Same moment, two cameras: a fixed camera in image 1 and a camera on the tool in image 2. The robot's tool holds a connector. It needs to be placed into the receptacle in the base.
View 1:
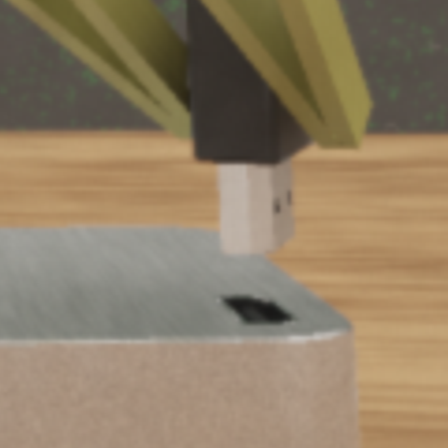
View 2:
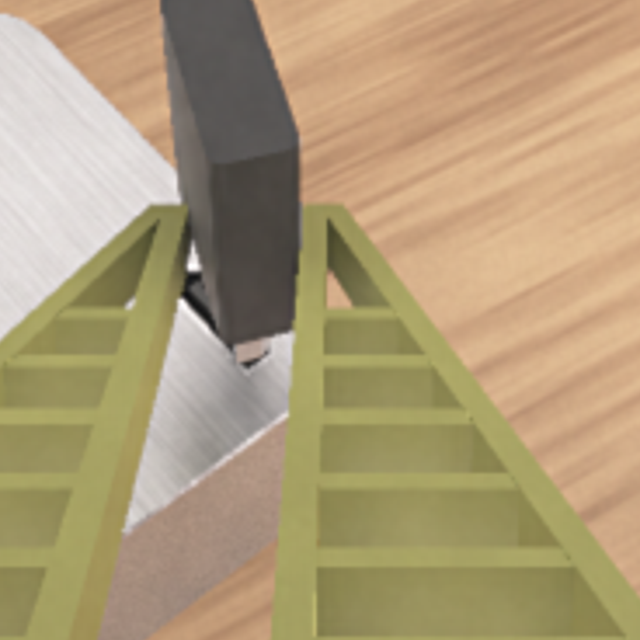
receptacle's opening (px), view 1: (257, 310)
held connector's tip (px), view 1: (261, 245)
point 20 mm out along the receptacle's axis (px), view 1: (248, 105)
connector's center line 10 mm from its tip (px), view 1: (257, 141)
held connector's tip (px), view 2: (241, 303)
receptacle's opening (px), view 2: (224, 313)
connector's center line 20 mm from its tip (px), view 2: (235, 193)
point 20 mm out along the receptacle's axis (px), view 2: (214, 208)
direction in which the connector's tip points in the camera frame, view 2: [-0.01, 0.63, 0.78]
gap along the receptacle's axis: 6.9 mm
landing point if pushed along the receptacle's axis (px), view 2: (244, 337)
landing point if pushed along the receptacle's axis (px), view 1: (264, 317)

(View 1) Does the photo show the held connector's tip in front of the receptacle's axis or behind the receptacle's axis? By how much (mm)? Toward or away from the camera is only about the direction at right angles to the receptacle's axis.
3.8 mm in front

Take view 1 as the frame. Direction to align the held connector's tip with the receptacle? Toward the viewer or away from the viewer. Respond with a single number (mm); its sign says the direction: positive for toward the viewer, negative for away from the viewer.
-3.8

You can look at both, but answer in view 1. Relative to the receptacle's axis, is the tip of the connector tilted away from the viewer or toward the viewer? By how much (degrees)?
1° away

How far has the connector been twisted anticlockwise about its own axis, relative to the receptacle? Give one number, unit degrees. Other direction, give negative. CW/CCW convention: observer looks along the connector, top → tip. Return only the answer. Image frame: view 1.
-24
